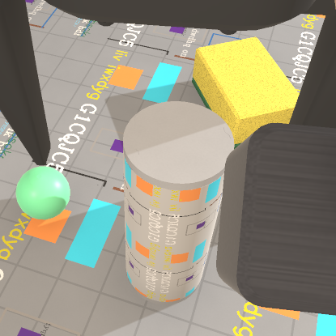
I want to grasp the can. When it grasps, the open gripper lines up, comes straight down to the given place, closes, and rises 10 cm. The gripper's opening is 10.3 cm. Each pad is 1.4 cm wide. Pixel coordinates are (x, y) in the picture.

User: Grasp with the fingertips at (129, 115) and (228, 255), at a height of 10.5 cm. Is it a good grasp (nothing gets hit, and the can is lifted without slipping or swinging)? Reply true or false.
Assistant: true
